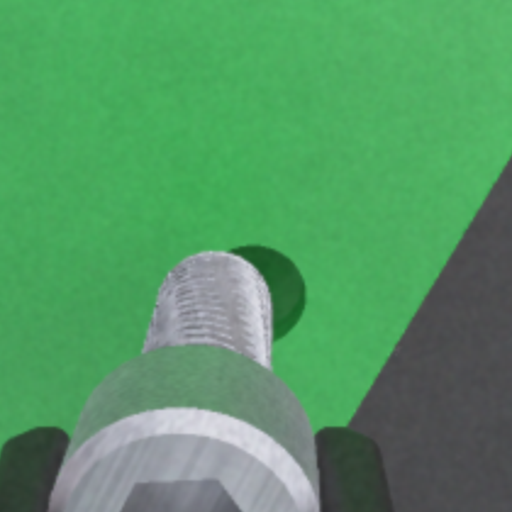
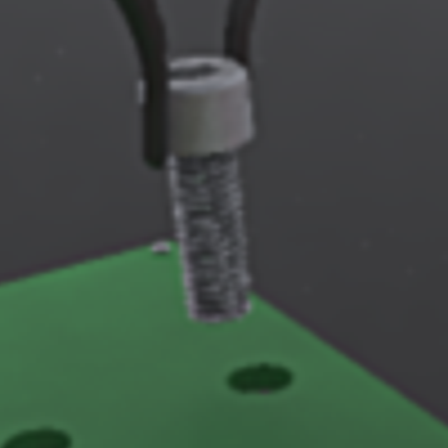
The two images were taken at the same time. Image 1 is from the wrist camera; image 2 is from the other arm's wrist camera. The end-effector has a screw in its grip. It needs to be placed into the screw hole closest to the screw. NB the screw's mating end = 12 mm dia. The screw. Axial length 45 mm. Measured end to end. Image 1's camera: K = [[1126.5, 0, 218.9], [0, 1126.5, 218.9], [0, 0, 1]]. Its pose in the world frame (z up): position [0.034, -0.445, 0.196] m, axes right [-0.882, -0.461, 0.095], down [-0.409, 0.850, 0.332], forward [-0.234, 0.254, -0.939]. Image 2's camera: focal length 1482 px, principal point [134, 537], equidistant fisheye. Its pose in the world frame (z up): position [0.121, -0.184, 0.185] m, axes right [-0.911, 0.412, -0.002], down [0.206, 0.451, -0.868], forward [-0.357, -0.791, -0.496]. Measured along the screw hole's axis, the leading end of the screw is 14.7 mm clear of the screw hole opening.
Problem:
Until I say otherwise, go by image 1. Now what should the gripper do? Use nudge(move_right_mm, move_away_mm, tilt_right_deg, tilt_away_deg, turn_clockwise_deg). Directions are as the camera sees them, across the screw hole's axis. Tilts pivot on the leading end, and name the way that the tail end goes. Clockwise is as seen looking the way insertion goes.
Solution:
nudge(4.2, 5.1, 2, 0, 0)
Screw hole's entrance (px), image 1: [252, 296]
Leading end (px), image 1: [214, 301]
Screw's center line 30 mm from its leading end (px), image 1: [197, 435]
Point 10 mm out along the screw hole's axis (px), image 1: [255, 328]
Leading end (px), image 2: [219, 310]
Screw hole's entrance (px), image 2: [260, 378]
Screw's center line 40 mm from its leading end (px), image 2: [194, 102]
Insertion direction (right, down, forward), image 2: [0.10, 0.84, 0.53]
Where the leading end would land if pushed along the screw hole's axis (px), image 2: [225, 382]
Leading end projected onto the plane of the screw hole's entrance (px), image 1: [215, 257]
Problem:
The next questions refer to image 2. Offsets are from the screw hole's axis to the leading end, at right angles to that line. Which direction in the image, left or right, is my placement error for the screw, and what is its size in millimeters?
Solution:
Left, 6.6 mm
